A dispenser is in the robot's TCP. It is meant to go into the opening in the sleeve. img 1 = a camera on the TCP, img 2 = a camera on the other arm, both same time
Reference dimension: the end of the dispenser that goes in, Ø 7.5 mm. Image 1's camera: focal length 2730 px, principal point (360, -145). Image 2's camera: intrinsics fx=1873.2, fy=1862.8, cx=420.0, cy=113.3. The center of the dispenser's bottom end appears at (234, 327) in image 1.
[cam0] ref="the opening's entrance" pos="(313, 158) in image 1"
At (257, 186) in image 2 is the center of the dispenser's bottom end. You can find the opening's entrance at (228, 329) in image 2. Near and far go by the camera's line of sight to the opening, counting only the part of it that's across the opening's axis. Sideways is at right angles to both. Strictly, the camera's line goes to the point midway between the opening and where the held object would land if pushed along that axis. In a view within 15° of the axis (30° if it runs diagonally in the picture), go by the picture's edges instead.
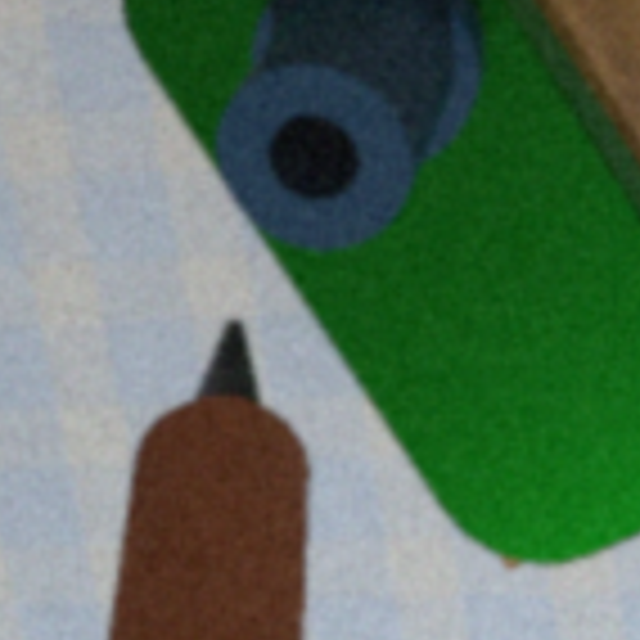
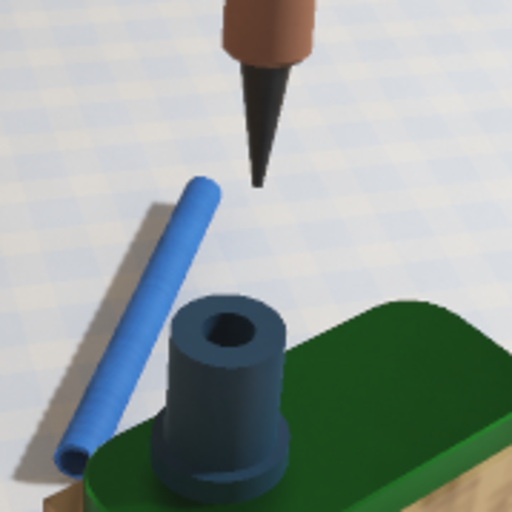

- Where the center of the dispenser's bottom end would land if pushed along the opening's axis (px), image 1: (311, 184)
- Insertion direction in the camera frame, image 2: [-0.11, 0.84, 0.53]
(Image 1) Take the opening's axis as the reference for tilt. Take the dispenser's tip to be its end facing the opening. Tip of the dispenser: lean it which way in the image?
Right
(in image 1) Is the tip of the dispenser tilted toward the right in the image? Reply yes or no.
no
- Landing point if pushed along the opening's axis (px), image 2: (245, 330)
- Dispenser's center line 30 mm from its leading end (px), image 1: (214, 552)
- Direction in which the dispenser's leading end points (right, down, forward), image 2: [-0.09, 0.93, 0.34]
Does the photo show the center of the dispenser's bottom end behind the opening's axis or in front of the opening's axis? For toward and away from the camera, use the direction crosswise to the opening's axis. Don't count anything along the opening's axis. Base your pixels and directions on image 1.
Behind
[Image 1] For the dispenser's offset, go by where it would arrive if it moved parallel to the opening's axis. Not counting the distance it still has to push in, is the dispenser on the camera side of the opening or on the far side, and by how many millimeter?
On the far side, 2 mm.
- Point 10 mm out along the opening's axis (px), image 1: (285, 208)
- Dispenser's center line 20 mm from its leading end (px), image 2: (266, 51)
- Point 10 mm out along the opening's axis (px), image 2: (232, 276)
